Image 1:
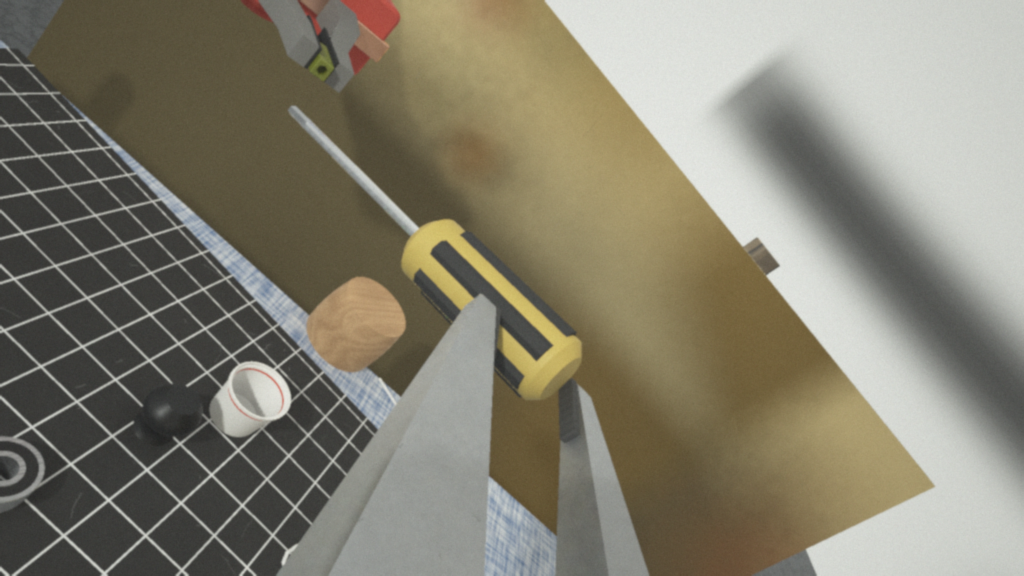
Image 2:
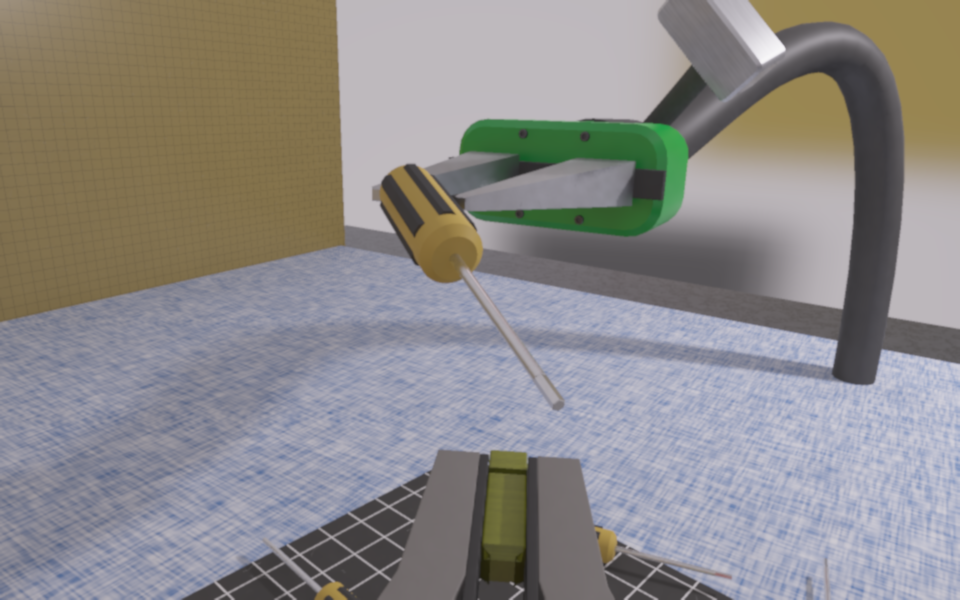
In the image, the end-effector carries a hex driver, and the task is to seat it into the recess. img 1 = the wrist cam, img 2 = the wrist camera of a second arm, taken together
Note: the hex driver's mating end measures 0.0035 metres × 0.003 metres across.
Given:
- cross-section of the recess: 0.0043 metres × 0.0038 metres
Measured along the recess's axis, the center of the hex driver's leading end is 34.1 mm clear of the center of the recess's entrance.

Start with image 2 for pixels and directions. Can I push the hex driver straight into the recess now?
No. Swing the hex driver's tail end 24° right and 10° farther from the camera, pivoting on its leading end. Turn it 2° counterclockwise, as seen from its tail end. Shift the hex driver 10 mm left and 9 mm closer to the camera. Then push it straight in.
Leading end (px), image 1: x=292, y=109
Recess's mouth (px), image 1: x=322, y=70
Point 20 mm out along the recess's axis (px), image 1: x=329, y=92
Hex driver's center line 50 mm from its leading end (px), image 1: x=379, y=196
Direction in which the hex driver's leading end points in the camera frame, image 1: [-0.67, -0.64, 0.37]
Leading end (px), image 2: x=559, y=405
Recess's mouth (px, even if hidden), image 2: x=508, y=466
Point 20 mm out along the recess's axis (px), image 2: x=511, y=404
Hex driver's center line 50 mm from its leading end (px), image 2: x=480, y=294
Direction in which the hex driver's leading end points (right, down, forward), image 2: [0.36, 0.52, -0.78]
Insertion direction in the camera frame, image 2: [-0.07, 0.42, -0.91]
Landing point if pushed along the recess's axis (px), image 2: x=565, y=509
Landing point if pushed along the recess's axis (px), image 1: x=284, y=70
